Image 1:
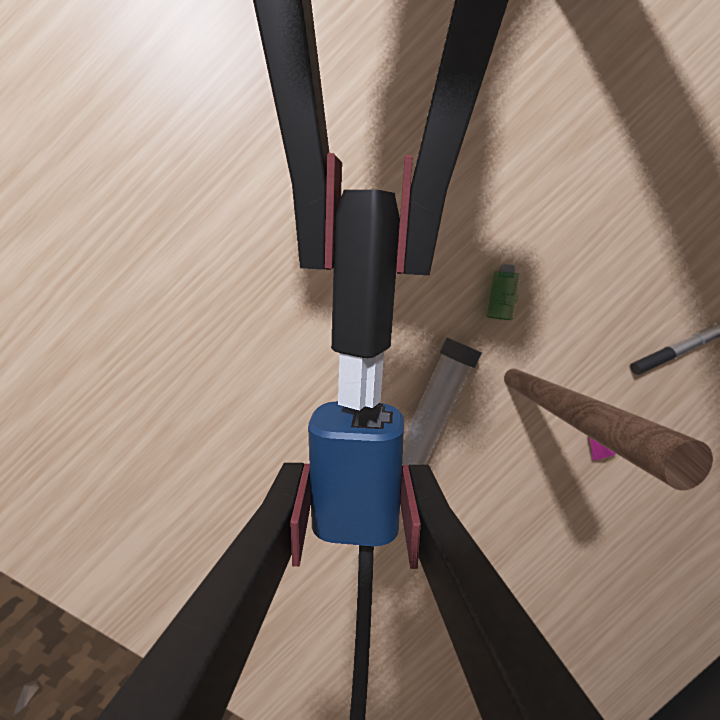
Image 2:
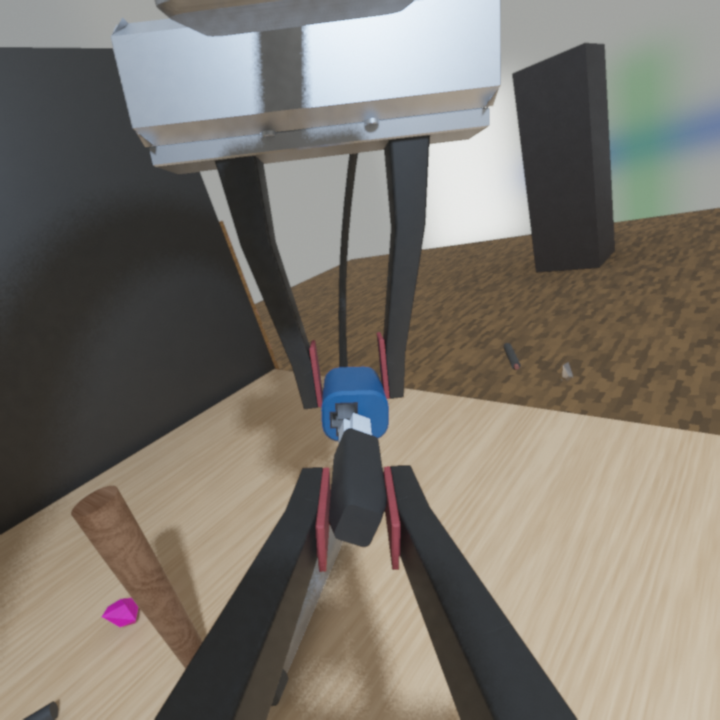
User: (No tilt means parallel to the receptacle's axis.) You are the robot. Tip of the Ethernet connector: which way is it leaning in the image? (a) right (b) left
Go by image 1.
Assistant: b
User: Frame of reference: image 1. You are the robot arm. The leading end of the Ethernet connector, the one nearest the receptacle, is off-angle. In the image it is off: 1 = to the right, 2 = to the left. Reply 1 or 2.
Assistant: 2
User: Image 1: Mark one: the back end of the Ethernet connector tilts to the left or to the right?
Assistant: right
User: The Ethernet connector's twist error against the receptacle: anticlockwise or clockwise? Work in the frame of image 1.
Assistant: The twist error is clockwise.
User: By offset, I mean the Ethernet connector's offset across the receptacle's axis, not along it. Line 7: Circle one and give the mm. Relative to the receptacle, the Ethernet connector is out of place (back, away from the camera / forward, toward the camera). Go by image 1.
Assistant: Back, away from the camera, 2.9 mm
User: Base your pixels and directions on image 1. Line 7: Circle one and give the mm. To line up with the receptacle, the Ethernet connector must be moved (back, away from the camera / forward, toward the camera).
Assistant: Forward, toward the camera, 2.9 mm
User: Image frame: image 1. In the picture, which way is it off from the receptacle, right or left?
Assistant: left
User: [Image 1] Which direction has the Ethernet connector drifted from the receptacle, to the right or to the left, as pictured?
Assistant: It has drifted to the left.
